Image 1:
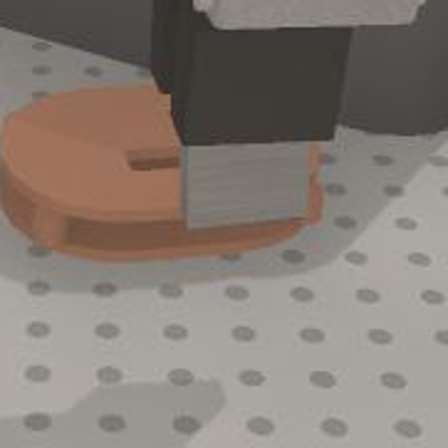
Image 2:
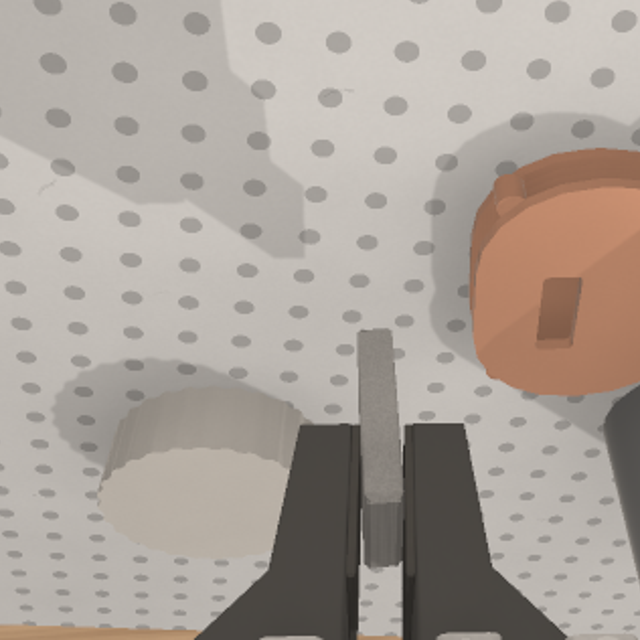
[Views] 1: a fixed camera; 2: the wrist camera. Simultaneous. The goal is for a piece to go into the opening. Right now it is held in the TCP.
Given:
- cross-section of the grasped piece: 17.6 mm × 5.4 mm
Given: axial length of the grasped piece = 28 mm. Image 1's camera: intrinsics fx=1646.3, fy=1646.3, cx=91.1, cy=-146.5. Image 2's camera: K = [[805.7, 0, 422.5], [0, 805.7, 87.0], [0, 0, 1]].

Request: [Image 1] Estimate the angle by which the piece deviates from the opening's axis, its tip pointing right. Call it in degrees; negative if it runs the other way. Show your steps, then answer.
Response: Tip at (243, 219)
10 mm back along its center line: (244, 156)
If it were straight, that would be at (248, 157)
The difference has a component of 4.4 px left
At about 7.16 px/mm, that's 4.4 / 7.16 = 0.6 mm
Its back end leans asin(0.6 / 10) = 3° that way, so its tip points right
Answer: 3
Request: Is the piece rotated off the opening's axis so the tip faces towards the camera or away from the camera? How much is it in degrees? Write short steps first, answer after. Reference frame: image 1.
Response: Tip at (243, 219)
10 mm back along its center line: (244, 156)
If it were straight, that would be at (248, 157)
The difference has a component of 1.3 px away from the camera
At about 3.65 px/mm, that's 1.3 / 3.65 = 0.4 mm
Its back end leans asin(0.4 / 10) = 2° that way, so its tip points towards the camera
Answer: towards, 2°
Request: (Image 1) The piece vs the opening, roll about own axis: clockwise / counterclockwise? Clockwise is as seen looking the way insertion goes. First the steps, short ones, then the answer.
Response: Across its tip, its midline runs from (187, 225) to (299, 213)
Matched to the opening, that would run from (187, 226) to (298, 212)
So it's rolled about 2° clockwise
Answer: clockwise
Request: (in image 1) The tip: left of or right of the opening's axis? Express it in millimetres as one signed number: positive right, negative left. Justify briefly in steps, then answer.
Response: Tip at (243, 219), opening at (183, 156)
Gap along the axis ≈ 8.3 mm
Pushed straight in, it lands at (239, 268)
Its miss has a component of 63.8 px right
Scale that way ≈ 6.57 px/mm
Offset = 63.8 / 6.57 = 9.7 mm
Answer: 9.7
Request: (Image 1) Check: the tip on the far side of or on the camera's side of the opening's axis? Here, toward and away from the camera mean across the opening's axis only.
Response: camera's side
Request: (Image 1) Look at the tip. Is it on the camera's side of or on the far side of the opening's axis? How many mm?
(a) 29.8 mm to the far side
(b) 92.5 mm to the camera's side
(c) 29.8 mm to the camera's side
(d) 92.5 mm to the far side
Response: c
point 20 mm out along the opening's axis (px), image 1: (191, 45)
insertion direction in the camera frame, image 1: [-0.04, 0.94, 0.35]
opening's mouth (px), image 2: (558, 314)
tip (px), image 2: (374, 362)
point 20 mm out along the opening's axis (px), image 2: (582, 422)
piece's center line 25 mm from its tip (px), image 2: (382, 515)
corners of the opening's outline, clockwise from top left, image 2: (543, 278), (583, 276), (571, 348), (535, 349)
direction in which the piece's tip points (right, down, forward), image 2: [-0.09, -0.54, 0.84]
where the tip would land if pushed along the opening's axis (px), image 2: (374, 320)
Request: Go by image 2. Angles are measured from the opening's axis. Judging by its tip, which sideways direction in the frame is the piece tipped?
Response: Left
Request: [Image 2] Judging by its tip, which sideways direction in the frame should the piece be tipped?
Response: Right
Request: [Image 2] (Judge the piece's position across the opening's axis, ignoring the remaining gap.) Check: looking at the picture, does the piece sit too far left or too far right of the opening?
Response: Too far left
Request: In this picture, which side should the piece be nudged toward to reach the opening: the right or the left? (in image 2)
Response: It should be nudged toward the right.
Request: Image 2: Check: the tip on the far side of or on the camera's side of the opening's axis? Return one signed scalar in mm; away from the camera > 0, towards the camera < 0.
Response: -3.2
